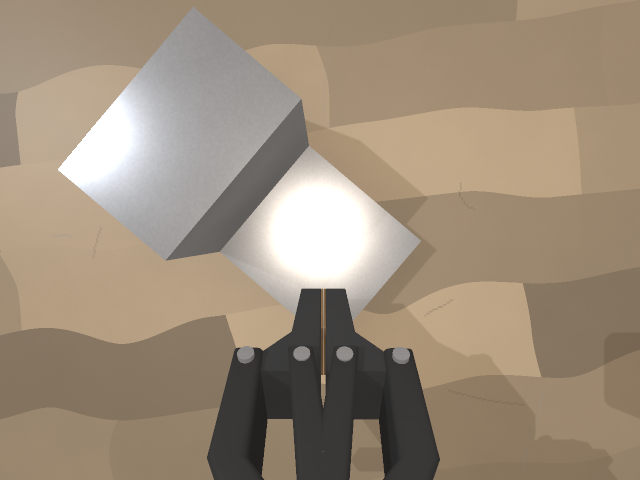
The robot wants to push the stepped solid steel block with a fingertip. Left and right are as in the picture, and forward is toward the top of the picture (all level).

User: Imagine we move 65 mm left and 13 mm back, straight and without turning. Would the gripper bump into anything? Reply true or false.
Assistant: false

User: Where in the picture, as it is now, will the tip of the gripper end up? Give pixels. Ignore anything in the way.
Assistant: (139, 347)

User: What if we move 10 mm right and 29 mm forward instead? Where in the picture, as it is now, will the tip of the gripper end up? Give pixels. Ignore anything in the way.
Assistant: (351, 229)
